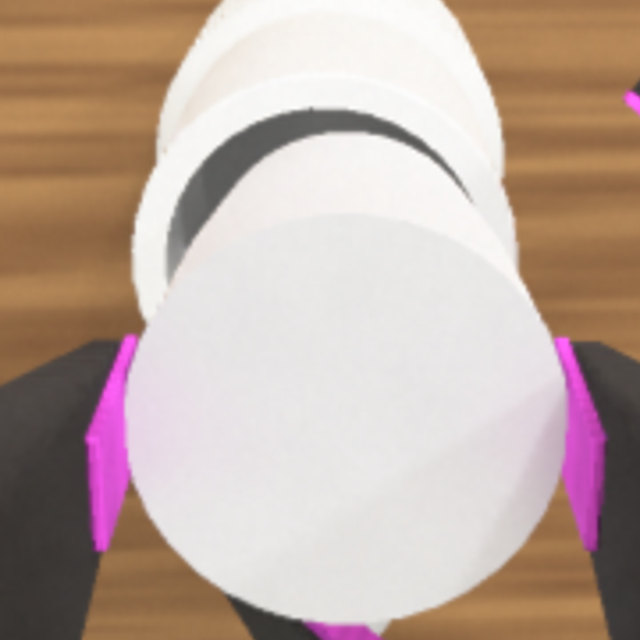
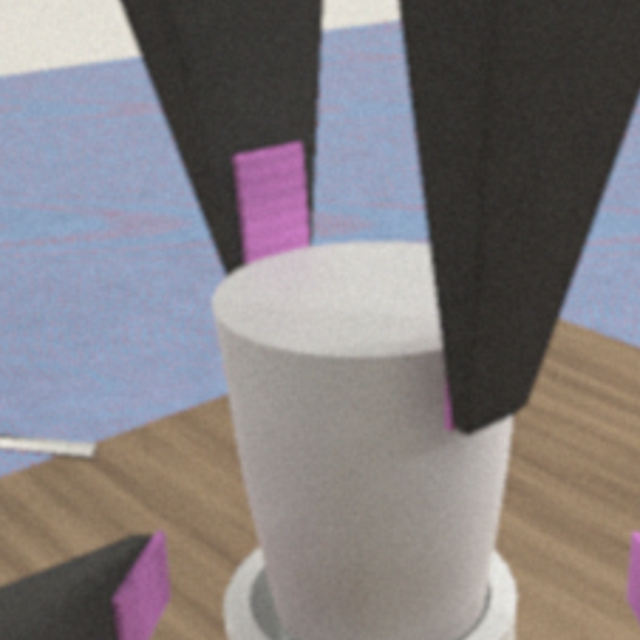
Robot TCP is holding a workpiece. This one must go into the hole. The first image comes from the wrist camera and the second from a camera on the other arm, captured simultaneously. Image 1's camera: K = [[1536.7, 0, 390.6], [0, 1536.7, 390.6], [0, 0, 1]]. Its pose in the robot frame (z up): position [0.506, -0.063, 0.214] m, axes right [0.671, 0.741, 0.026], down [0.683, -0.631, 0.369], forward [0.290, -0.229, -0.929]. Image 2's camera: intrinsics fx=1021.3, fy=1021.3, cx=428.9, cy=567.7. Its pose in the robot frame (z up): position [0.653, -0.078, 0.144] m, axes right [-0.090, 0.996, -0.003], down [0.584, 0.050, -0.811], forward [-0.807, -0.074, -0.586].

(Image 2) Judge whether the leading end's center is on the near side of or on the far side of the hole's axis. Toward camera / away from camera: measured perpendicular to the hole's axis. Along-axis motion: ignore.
Near side

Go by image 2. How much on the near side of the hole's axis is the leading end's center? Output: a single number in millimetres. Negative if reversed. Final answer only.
2

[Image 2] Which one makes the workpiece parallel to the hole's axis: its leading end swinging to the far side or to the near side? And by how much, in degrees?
0°
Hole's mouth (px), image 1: (325, 266)
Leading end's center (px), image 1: (347, 269)
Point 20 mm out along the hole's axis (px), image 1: (322, 329)
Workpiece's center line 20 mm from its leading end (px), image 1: (347, 333)
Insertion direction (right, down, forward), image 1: [-0.03, -0.37, 0.93]
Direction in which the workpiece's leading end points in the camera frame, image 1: [-0.03, -0.37, 0.93]
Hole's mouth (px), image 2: (370, 589)
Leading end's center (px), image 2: (380, 593)
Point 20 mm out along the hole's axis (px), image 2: (365, 465)
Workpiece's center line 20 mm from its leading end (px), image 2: (375, 467)
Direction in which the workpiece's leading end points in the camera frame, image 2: [0.00, 0.81, 0.59]
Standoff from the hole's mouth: 1 mm
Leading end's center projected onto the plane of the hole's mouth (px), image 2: (380, 597)
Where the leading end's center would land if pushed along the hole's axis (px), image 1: (347, 267)

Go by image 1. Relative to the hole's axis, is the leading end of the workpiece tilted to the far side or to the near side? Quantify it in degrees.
0°
